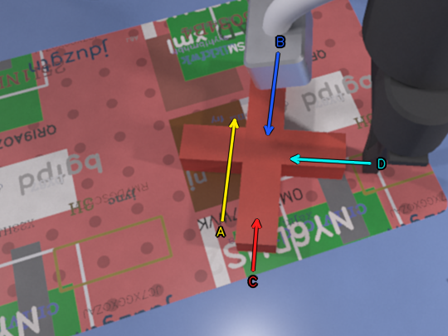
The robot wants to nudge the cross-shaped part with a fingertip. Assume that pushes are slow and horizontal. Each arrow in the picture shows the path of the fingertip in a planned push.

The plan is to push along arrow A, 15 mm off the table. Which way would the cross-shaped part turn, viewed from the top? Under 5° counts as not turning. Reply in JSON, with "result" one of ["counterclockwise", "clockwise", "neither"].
{"result": "clockwise"}
